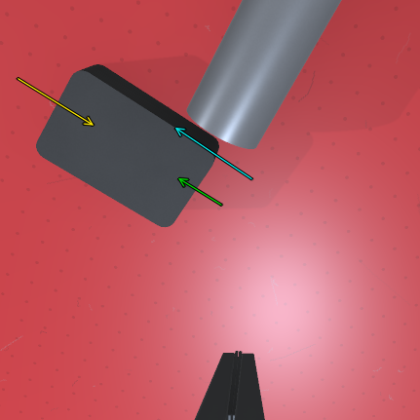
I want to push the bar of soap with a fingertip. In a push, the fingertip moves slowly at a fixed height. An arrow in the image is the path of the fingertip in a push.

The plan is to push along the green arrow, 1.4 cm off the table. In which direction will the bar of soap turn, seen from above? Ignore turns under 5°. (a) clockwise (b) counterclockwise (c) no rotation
c
